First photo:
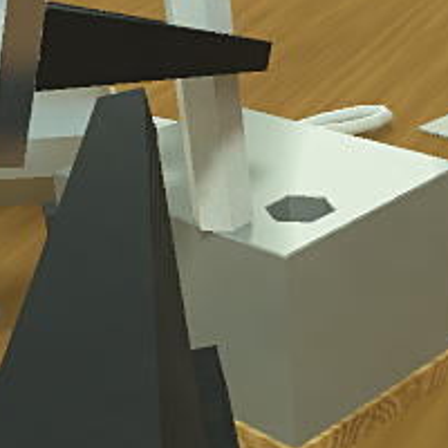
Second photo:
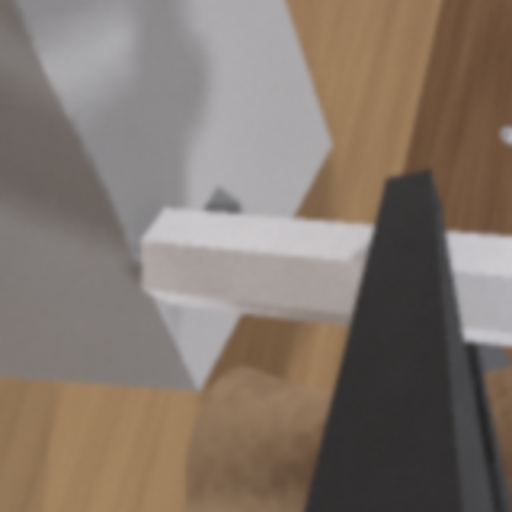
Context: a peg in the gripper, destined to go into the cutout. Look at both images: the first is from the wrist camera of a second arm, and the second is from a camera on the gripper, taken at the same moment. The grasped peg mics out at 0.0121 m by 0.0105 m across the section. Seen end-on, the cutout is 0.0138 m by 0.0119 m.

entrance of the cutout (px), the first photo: (299, 208)
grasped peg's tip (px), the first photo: (223, 218)
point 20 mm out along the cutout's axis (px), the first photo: (295, 112)
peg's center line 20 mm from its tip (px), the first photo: (211, 124)
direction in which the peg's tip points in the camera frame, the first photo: [0.16, 0.87, 0.47]
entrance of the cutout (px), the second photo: (223, 236)
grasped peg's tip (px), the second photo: (166, 256)
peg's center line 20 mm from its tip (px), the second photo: (308, 271)
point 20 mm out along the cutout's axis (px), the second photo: (359, 238)
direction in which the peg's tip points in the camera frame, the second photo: [-0.89, -0.07, 0.45]
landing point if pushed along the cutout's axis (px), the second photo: (162, 256)
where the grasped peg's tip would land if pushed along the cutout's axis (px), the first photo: (223, 220)

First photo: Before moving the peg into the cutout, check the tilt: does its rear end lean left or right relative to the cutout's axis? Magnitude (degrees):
2° left

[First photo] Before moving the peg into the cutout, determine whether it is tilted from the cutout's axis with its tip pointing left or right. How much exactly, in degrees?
2° right

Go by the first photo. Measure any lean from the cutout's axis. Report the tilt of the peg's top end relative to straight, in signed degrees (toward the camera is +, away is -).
+4°

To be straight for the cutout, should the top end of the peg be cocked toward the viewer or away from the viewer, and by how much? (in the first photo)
Away from the viewer, 4°

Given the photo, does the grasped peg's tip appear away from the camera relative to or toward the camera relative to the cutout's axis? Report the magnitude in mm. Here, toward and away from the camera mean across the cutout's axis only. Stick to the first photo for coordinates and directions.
3.6 mm toward

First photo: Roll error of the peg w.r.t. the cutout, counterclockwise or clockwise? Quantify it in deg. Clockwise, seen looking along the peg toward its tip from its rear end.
0°

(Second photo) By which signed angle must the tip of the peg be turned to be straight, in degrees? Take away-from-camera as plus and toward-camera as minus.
-2°
